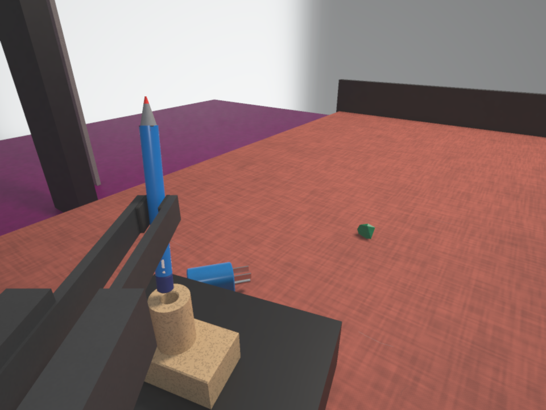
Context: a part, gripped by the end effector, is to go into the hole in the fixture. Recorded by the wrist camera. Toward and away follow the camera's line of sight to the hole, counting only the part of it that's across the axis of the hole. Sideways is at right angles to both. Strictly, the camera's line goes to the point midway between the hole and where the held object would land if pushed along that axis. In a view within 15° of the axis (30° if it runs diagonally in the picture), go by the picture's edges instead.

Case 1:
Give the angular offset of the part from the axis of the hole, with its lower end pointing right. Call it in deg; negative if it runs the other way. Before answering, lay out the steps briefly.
Lower end at x=165, y=290
50 mm back along its center line: x=157, y=207
If it were straight, that would be at x=151, y=214
The difference has a component of 6.8 px right
At about 2.01 px/mm, that's 6.8 / 2.01 = 3.4 mm
Its upper end leans asin(3.4 / 50) = 4° that way, so its lower end points left
Answer: -4
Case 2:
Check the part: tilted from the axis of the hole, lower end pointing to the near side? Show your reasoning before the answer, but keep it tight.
Lower end at x=165, y=290
50 mm back along its center line: x=157, y=207
If it were straight, that would be at x=151, y=214
The difference has a component of 8.0 px to the far side
At about 0.83 px/mm, that's 8.0 / 0.83 = 9.6 mm
Its upper end leans asin(9.6 / 50) = 11° that way, so its lower end points to the near side
Answer: Yes
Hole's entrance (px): x=169, y=297
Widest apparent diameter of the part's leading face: 13 px
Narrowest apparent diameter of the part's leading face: 6 px
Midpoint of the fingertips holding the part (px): x=160, y=206
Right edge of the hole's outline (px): x=178, y=295
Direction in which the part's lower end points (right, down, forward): [0.01, 0.97, 0.26]
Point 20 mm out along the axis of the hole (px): x=164, y=270
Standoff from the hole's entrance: 5.7 mm
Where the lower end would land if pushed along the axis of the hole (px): x=167, y=297
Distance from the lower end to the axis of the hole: 1.2 mm
